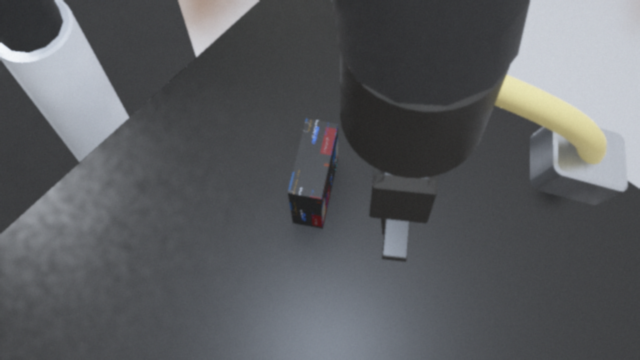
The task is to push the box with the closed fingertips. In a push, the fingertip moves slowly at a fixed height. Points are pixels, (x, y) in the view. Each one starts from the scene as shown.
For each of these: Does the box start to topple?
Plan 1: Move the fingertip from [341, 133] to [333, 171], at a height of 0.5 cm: No.
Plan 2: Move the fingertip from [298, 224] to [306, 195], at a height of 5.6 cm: No.
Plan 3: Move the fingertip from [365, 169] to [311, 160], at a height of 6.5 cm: Yes.
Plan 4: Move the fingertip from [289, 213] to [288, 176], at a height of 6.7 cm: No.
